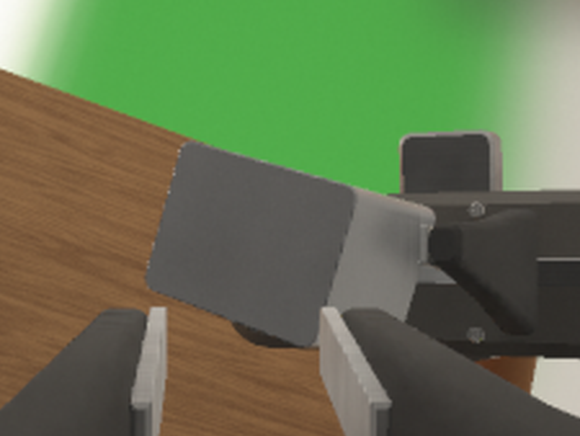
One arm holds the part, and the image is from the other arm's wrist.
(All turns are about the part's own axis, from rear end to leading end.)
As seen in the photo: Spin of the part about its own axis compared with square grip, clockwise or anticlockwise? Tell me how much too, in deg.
17 degrees clockwise
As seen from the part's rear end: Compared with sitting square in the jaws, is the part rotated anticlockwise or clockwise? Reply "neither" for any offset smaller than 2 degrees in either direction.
anticlockwise
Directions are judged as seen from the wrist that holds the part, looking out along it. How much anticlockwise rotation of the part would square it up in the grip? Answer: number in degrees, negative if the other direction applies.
-17
